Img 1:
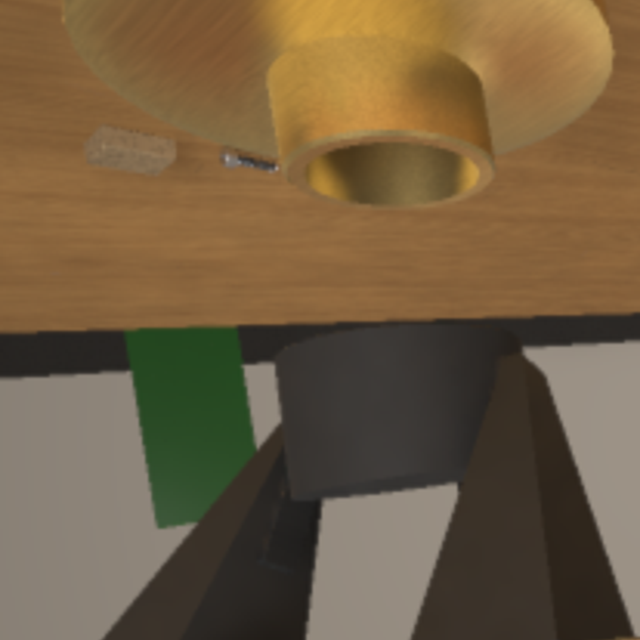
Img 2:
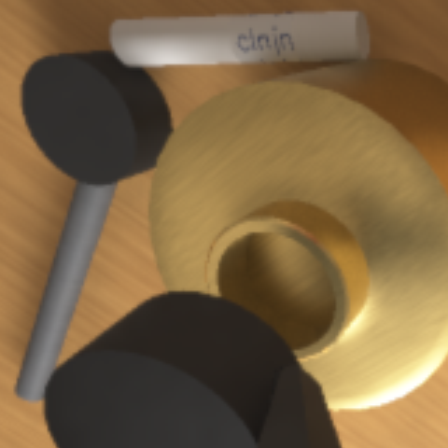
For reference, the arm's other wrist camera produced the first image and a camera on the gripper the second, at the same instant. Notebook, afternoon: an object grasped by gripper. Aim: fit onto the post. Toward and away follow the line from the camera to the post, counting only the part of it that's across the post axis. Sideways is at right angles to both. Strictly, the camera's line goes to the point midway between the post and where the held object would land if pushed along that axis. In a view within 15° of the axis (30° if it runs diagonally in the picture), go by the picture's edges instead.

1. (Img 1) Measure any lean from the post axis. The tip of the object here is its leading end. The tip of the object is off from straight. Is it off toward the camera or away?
away
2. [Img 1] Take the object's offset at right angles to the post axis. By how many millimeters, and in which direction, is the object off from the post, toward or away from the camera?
4.8 mm toward the camera
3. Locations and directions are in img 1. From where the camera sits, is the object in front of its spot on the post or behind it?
in front
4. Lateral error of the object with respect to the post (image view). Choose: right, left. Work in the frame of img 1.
Left
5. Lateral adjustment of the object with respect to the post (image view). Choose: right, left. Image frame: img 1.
Right
